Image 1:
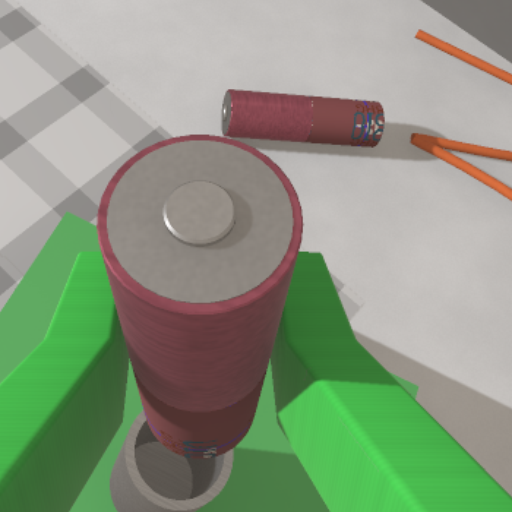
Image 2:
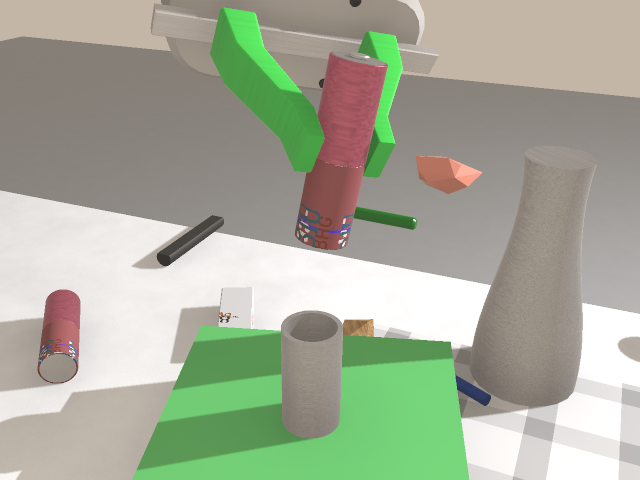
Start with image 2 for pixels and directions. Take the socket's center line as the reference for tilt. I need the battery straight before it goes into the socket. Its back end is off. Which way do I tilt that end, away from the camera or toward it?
Toward the camera.
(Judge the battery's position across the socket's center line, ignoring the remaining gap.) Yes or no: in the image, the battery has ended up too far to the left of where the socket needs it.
No
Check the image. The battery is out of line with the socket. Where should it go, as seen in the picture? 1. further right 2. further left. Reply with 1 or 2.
2
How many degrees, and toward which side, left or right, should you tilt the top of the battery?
10.1 degrees, left
